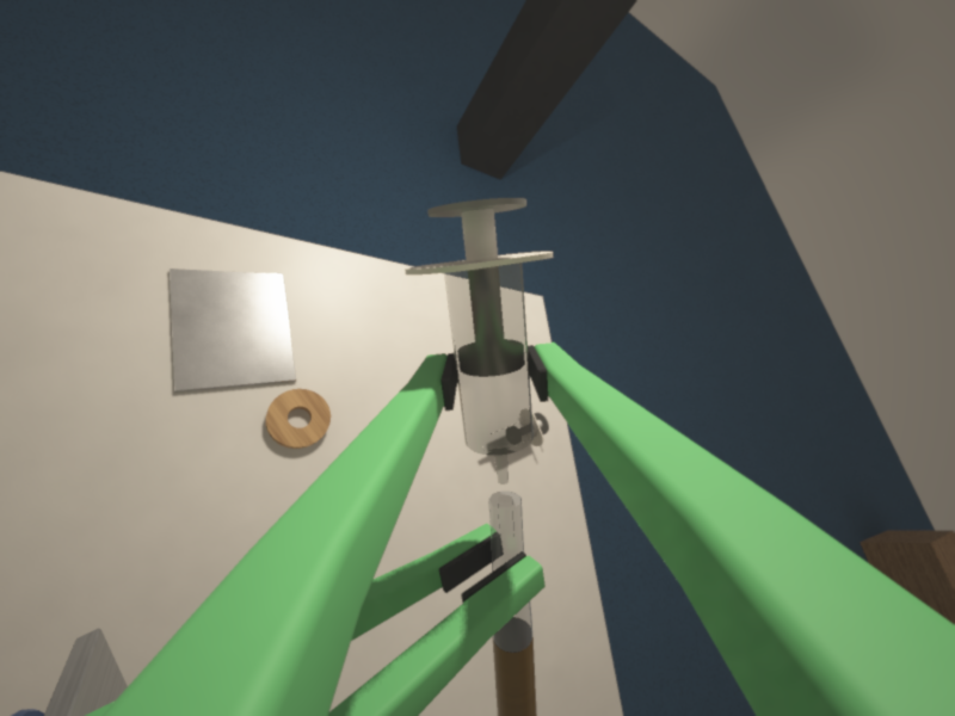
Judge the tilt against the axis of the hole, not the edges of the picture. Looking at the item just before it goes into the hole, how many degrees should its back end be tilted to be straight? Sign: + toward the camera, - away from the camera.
-7°

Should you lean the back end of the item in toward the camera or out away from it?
away

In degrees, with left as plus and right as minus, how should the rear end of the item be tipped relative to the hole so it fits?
-2°

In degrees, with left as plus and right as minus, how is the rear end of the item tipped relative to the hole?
+2°
